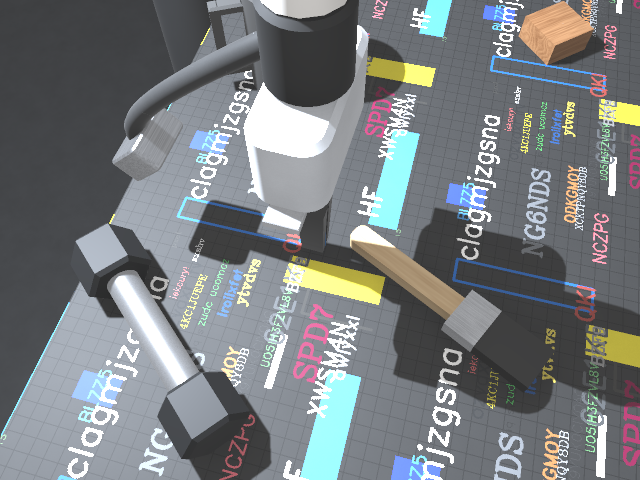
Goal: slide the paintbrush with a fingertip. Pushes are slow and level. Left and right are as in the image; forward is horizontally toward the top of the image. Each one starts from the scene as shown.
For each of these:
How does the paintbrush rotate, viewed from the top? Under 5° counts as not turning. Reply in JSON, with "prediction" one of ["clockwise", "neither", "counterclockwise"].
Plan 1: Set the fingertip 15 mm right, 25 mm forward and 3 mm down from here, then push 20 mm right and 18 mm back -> {"prediction": "neither"}
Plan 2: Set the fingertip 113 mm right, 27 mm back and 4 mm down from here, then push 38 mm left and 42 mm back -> {"prediction": "counterclockwise"}
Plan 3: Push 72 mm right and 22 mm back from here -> {"prediction": "clockwise"}
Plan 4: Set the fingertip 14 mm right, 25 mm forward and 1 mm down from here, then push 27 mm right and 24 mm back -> {"prediction": "neither"}
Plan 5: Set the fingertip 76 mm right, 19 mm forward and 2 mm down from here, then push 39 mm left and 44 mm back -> {"prediction": "counterclockwise"}
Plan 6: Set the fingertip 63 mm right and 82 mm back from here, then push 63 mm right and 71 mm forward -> {"prediction": "clockwise"}
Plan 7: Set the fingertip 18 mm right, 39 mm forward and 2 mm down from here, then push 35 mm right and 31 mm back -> {"prediction": "neither"}
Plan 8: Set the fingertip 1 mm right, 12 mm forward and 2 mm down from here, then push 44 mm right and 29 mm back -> {"prediction": "neither"}
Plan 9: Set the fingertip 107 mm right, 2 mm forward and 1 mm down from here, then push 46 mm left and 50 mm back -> {"prediction": "counterclockwise"}
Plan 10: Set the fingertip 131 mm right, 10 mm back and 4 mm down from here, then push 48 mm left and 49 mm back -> {"prediction": "counterclockwise"}
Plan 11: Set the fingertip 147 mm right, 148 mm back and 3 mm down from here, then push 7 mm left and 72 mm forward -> {"prediction": "counterclockwise"}
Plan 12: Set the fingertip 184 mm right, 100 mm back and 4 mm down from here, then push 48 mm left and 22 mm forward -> {"prediction": "neither"}
